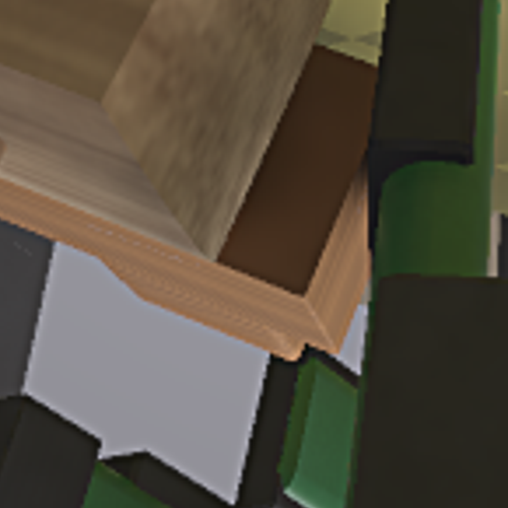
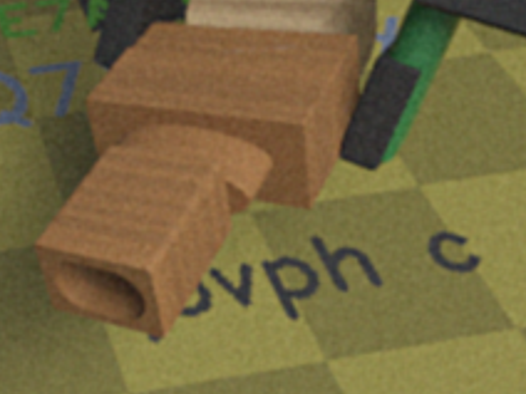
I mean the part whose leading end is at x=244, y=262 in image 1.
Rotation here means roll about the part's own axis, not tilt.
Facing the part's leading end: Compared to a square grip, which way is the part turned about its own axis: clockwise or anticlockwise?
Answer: anticlockwise
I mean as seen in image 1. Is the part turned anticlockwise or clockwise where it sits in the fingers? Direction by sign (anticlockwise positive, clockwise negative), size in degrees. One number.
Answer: -18
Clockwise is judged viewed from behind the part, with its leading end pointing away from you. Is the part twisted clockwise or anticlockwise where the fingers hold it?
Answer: clockwise
